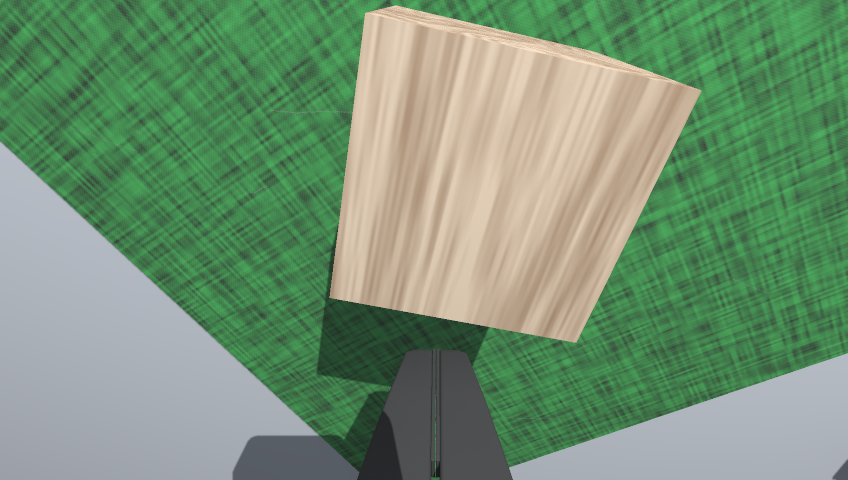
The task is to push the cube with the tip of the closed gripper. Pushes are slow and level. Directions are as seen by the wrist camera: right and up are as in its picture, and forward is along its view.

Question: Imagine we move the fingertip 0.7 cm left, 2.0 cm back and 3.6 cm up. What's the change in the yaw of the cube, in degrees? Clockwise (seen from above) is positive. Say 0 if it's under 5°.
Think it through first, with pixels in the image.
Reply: The push goes from (436, 356) to (410, 222).
In the image, it goes mostly up.
The center of mass is at (478, 160). Projected to the push's height, it's at (484, 185).
The push's line passes left of the center of mass.
Pushing up, left of the center of mass, turns it clockwise.
Answer: 12

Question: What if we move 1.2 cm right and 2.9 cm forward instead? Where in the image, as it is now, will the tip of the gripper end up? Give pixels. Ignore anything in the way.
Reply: (470, 334)

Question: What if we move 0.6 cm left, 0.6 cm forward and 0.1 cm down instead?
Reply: (413, 354)

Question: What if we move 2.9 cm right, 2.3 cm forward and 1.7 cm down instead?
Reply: (521, 389)
